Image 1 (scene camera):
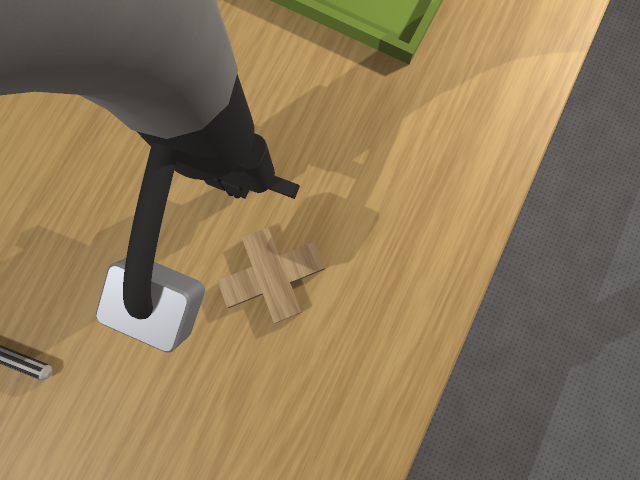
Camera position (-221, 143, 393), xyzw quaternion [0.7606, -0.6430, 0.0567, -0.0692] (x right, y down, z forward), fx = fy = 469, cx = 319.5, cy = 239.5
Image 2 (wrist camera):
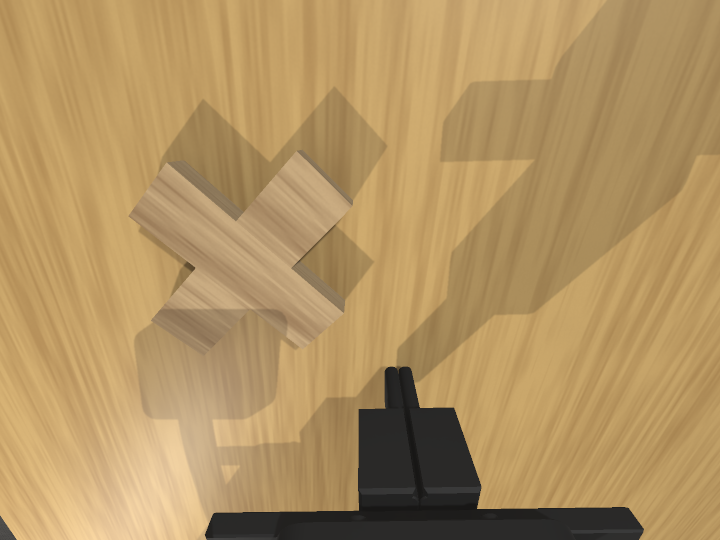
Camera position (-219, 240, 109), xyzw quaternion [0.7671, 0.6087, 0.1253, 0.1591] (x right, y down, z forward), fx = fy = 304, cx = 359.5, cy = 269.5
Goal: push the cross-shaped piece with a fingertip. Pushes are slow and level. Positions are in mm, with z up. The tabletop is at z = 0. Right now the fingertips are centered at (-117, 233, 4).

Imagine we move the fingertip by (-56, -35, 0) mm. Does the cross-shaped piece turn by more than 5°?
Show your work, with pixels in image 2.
The push goes from (397, 384) to (282, 291).
In image 2, it goes mostly left.
The center of mass is at (248, 262).
The push's line passes through the center of mass.
Pushing left, through the center of mass, slides it with almost no turn.
Answer: No
